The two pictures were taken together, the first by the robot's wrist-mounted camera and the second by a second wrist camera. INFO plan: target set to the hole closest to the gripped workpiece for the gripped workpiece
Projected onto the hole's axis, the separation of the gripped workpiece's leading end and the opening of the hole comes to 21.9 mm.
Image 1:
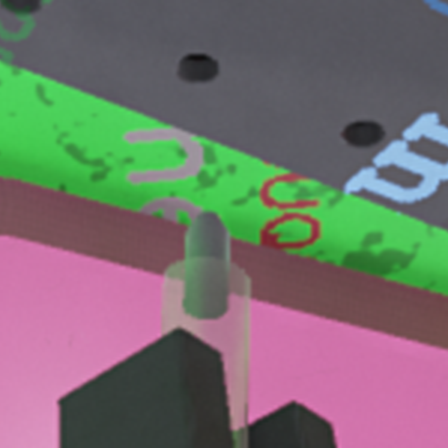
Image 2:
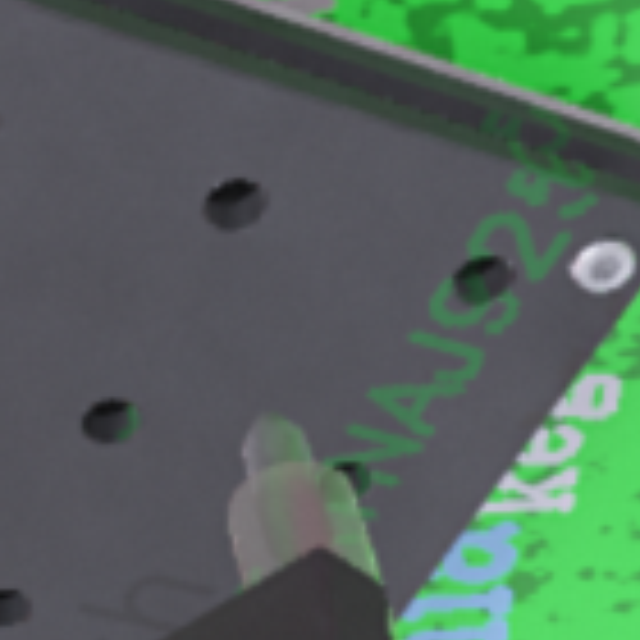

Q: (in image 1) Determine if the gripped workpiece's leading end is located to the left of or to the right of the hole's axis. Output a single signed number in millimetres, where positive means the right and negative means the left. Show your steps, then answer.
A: Tip at (208, 216), hole at (197, 69)
Gap along the axis ≈ 21.9 mm
Pushed straight in, it lands at (212, 57)
Its miss has a component of 14.4 px to the right
Scale that way ≈ 9.01 px/mm
Offset = 14.4 / 9.01 = 1.6 mm
Answer: 1.6
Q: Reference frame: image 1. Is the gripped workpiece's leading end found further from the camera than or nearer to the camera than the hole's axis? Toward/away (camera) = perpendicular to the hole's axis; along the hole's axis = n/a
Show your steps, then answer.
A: Image 1: tip at (208, 216), hole at (197, 69)
Image 2: tip at (268, 423), hole at (236, 206)
Let g be the gap along the axis, d the offset away from image 1's camera, and s the offset to the right in image 1
s ≈ 1.6 mm
In image 1 it looks 14.7 mm out along the axis: 0.74 g + 0.68 d = 14.7
In image 2 it looks 14.7 mm out along the axis: 0.61 g - 0.78 d - 0.15 s = 14.7
Solving: g = 21.8 mm, d = -2.1 mm
Answer: Nearer
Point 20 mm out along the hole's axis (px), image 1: (192, 212)
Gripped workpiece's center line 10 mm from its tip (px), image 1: (205, 299)
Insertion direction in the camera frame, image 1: [0.12, -0.76, 0.64]
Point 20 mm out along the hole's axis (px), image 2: (285, 379)
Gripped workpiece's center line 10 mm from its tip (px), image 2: (297, 531)
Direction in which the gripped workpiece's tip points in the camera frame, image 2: [-0.11, -0.60, 0.79]
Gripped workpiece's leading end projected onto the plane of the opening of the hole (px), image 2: (216, 230)
